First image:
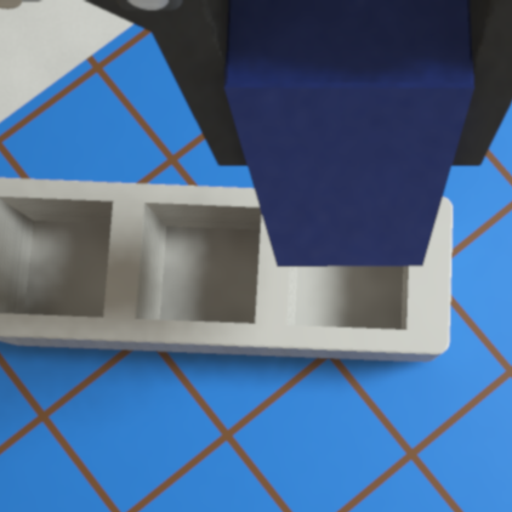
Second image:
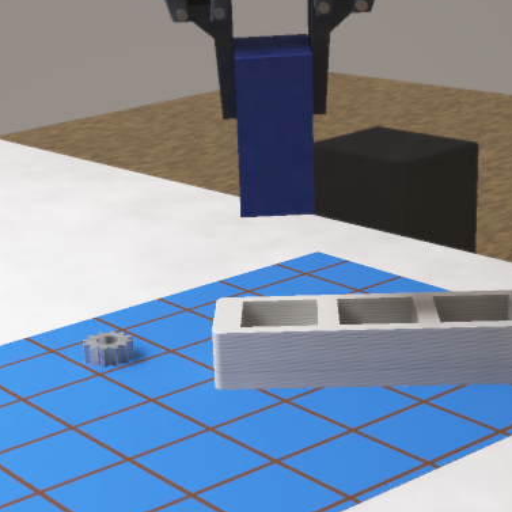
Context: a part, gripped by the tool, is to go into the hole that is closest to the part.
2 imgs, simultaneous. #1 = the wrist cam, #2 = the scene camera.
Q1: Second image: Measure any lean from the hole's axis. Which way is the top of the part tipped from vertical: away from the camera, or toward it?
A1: toward

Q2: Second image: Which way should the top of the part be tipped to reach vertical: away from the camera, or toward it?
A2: away

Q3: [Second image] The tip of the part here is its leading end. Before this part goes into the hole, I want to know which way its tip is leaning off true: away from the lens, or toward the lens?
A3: Away from the lens

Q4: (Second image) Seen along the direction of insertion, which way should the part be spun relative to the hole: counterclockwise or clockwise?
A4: It should be spun clockwise.

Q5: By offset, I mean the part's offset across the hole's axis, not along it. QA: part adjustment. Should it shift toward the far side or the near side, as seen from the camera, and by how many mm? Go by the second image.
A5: Far side, 4.3 mm

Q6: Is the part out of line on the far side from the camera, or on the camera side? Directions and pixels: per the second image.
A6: On the camera side, 4.3 mm.

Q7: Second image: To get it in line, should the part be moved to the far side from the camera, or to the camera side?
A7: To the far side from the camera, 4.3 mm.
